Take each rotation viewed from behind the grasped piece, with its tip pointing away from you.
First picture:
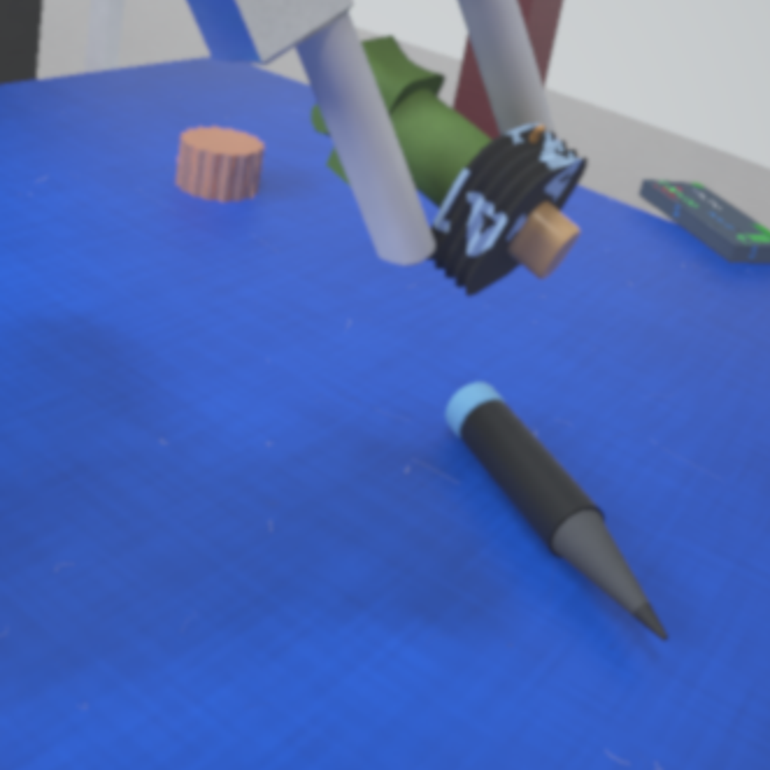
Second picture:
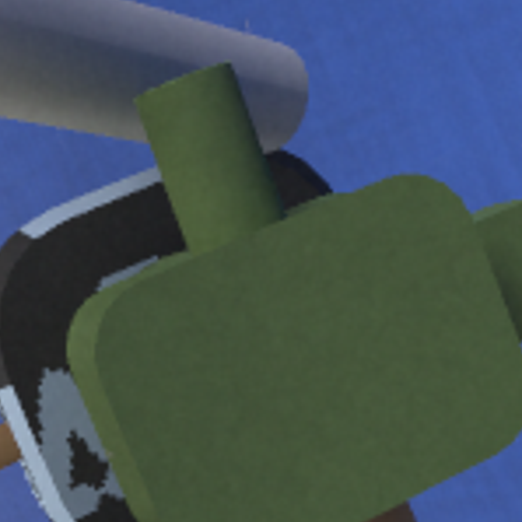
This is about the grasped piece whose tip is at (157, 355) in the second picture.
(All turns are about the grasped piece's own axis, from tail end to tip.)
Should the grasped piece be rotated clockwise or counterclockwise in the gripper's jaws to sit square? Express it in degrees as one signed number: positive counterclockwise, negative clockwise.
-24
